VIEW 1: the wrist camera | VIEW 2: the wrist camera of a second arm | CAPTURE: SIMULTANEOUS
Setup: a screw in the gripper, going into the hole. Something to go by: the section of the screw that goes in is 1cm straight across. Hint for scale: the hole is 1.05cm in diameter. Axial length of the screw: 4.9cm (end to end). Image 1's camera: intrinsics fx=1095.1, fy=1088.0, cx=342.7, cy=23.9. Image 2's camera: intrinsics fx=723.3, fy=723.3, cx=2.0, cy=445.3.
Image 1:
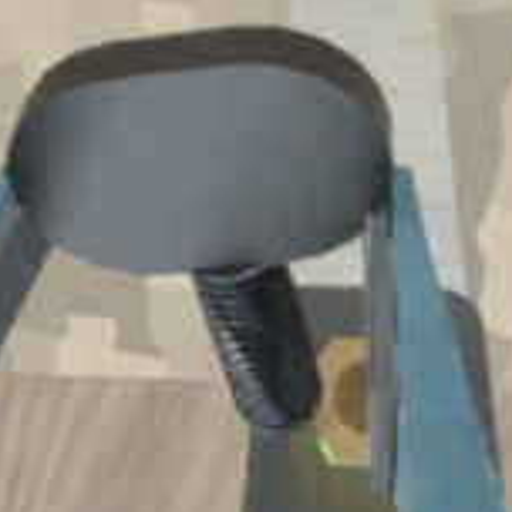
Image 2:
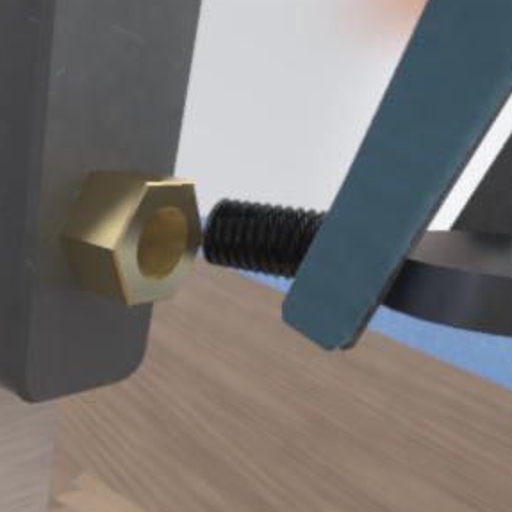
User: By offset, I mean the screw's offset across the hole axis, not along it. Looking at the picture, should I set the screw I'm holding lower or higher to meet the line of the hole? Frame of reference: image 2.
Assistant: lower

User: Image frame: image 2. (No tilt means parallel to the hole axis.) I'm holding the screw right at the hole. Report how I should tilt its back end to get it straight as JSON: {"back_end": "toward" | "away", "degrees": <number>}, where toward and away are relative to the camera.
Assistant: {"back_end": "toward", "degrees": 10}

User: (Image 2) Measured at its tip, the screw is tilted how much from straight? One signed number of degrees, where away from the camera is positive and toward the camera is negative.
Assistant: -10°

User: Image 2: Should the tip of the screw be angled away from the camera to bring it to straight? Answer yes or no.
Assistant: yes

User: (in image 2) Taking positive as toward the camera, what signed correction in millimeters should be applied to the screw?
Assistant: +10.2 mm

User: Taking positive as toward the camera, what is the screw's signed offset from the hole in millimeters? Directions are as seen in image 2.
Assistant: -10.2 mm

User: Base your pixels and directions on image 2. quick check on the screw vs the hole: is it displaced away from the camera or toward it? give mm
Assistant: away from the camera, 10.2 mm

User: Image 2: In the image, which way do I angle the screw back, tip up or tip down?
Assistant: Tip up
